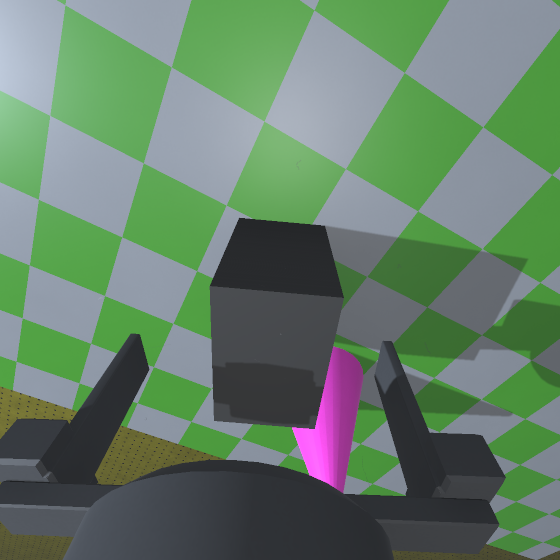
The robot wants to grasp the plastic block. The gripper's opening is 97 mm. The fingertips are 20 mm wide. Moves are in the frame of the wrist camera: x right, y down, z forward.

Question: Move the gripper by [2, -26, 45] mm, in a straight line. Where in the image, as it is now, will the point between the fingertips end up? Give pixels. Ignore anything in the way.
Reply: [268, 289]

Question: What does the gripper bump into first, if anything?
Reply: The plastic block

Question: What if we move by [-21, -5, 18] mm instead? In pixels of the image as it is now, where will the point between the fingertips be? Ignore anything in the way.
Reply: [218, 334]
